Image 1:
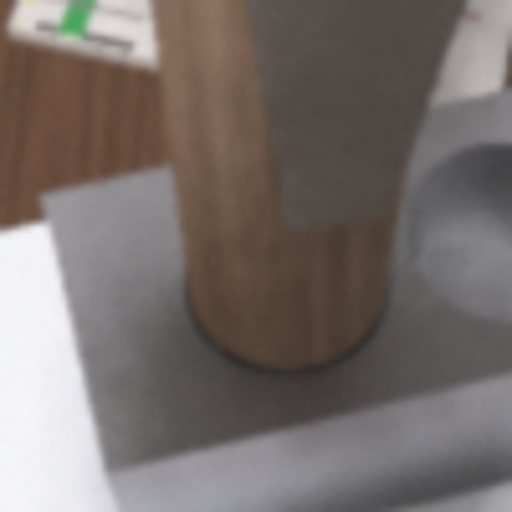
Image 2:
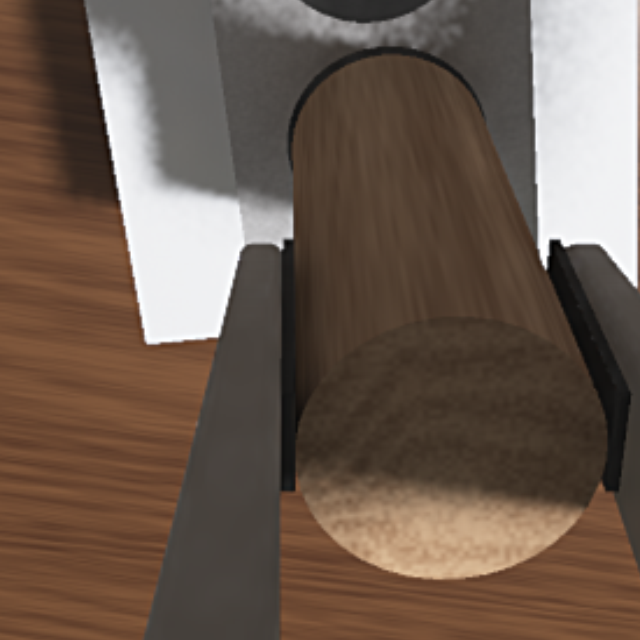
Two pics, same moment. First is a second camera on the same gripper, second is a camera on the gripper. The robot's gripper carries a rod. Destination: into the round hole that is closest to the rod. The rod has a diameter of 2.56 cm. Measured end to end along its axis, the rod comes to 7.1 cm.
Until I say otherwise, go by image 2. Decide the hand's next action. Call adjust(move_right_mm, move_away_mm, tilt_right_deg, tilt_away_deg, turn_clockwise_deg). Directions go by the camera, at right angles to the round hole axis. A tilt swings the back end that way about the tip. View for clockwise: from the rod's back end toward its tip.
adjust(-0.2, 0.0, 0, 0, 0)
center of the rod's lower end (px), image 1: (287, 275)
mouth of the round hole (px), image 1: (287, 281)
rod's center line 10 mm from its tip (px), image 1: (288, 236)
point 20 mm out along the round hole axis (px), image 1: (288, 201)
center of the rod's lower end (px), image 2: (389, 148)
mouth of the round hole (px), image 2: (387, 142)
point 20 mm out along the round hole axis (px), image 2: (398, 201)
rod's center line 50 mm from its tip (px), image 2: (426, 331)
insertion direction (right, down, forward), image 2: [0.00, -0.41, 0.91]
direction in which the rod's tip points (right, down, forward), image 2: [0.00, -0.41, 0.91]
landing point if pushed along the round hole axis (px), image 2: (388, 142)
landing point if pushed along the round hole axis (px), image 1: (287, 283)
